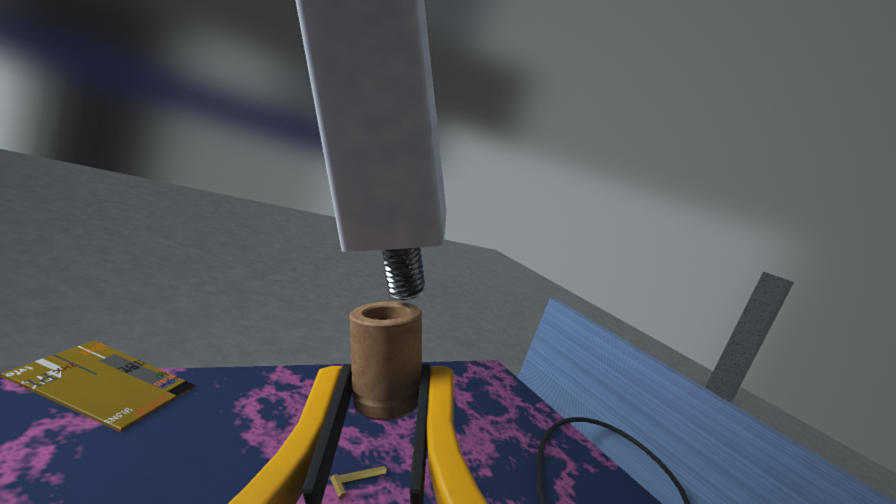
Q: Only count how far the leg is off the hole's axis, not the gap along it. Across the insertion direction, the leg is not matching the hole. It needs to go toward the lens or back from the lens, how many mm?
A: Toward the lens, 6.2 mm.
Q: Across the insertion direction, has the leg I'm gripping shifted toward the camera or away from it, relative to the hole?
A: It has shifted away from the camera.
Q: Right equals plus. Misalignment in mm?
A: 5.5 mm
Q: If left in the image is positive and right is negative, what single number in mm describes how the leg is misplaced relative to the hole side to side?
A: -5.5 mm
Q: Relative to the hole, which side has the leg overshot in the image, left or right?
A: Right
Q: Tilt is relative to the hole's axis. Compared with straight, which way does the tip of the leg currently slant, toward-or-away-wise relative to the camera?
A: Away from the camera
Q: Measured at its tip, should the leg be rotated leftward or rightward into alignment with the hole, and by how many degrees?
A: Leftward, 7°
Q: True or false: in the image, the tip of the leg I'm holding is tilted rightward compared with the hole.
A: True
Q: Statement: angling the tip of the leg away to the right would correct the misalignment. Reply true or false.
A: false
